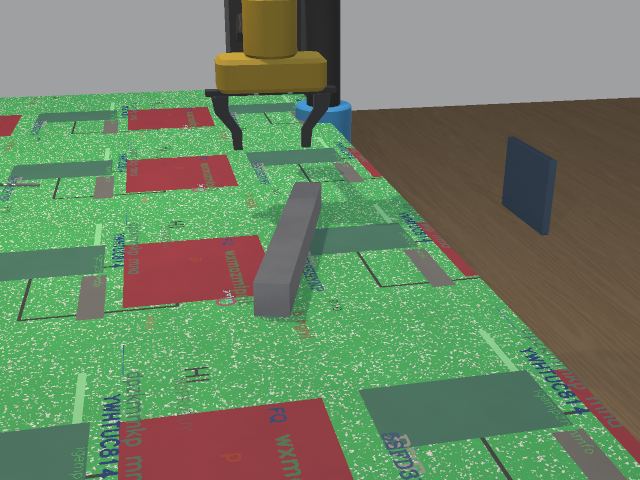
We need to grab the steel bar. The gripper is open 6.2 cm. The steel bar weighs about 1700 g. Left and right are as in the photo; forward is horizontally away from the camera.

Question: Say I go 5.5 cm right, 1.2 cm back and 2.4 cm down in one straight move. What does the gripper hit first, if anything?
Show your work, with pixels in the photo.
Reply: Path of the gripper's tip: (272, 147) to (324, 173)
Height above the table: 7.1 cm to 4.7 cm
Nothing is in the way.
Answer: Nothing
